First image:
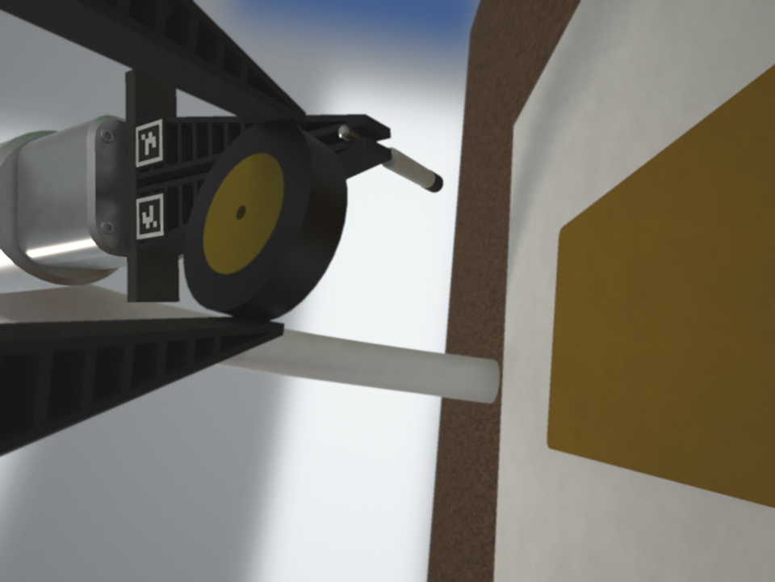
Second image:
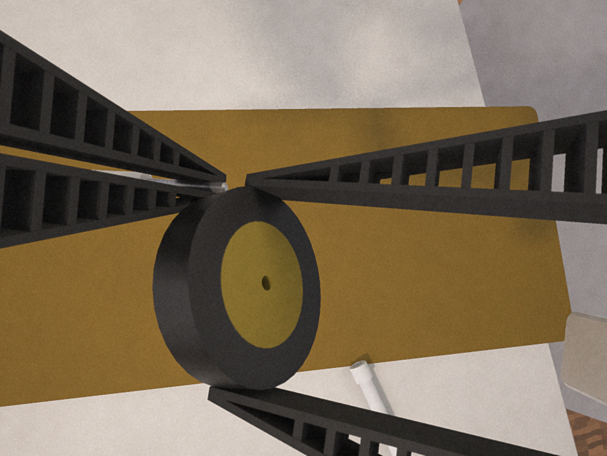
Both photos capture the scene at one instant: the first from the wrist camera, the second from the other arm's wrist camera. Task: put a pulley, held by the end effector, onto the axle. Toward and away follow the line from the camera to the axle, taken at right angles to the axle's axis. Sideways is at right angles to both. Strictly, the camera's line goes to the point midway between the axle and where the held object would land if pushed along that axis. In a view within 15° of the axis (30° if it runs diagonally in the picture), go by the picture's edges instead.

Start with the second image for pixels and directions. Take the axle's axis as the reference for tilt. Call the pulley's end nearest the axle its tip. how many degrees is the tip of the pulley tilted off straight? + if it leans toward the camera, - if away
-15°
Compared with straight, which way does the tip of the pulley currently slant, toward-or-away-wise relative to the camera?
Away from the camera
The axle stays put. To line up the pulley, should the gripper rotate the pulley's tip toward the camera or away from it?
Rotate the tip 15° toward the camera.
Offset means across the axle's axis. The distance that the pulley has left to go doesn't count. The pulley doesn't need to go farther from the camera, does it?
Yes, it does.
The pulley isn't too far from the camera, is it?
No, it isn't.
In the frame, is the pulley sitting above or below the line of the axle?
Below
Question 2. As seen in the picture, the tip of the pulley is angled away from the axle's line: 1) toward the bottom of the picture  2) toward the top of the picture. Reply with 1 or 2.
1
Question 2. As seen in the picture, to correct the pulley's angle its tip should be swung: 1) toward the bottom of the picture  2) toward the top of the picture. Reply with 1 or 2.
2
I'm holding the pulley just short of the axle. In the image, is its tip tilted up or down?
Down
